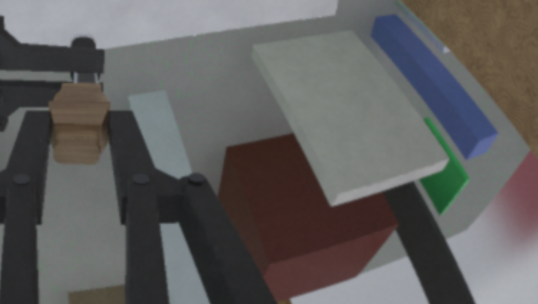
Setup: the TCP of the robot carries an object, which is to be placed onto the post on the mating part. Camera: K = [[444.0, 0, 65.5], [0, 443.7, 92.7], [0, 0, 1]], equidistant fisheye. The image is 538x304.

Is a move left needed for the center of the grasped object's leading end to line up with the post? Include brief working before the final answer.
Leading end at [81, 97], post at [86, 89]
Gap along the axis ≈ 8.5 mm
Pushed straight on, it lands at [81, 89]
Its miss has a component of 5.2 px left
Scale that way ≈ 2.29 px/mm
Offset = 5.2 / 2.29 = 2.3 mm
So: No
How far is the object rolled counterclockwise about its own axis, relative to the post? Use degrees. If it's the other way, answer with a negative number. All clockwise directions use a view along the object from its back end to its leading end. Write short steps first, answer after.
Across its leading end, its midline runs from [62, 96] to [100, 97]
Matched to the post, that would run from [62, 96] to [100, 97]
So it's rolled about 0°
So: 0
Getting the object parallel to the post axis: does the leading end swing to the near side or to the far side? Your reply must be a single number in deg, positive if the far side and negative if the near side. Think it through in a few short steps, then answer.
Leading end at [81, 97]
30 mm back along its center line: [78, 131]
If it were straight, that would be at [82, 129]
The difference has a component of 1.4 px to the far side
At about 2.48 px/mm, that's 1.4 / 2.48 = 0.6 mm
Its back end leans asin(0.6 / 30) = 1° that way, so its leading end points to the near side
So: 1
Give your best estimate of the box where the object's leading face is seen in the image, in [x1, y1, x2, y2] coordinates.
[62, 82, 101, 111]
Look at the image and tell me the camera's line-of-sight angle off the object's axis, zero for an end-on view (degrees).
24°
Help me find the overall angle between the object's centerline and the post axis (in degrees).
3°
